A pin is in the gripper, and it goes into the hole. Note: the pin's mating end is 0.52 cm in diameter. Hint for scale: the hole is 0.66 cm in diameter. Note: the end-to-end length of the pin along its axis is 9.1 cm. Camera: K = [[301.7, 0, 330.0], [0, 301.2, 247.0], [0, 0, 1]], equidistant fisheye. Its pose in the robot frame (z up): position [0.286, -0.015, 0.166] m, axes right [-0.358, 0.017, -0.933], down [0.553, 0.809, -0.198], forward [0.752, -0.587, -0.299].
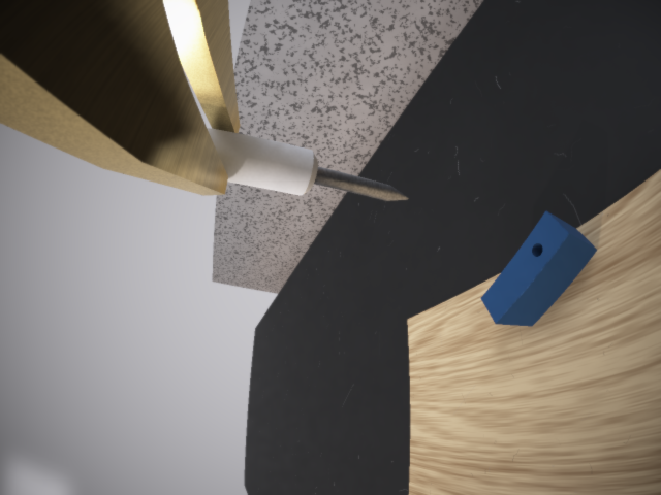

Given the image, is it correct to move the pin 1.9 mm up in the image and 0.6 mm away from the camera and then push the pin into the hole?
Not yet. That move goes the wrong way. Tilt the pin's rear end 4 degrees away from the camera, pivoting on its tip. Shift the pin 1.9 mm down in the image and 0.6 mm away from the camera. Then guide it straight in.
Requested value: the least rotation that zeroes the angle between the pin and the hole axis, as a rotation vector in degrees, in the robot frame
[5, 1, 0]
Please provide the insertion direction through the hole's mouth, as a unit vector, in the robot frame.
[0.00, 0.00, -1.00]
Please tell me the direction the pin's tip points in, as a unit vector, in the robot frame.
[0.02, -0.08, -1.00]
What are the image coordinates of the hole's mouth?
x=537, y=249
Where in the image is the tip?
x=407, y=198
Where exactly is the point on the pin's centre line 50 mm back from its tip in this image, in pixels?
x=253, y=161
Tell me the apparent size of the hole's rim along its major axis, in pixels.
14 px
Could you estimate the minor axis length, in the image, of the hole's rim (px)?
11 px
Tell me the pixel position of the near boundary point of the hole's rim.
x=542, y=251
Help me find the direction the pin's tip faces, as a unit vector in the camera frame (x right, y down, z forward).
[0.92, 0.14, 0.36]
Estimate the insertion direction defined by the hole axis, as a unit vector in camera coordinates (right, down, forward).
[0.93, 0.20, 0.30]
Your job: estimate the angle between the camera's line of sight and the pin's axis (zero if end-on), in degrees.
56 degrees
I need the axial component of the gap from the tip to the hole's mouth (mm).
79.1 mm
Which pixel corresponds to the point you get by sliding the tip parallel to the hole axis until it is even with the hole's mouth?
x=539, y=246
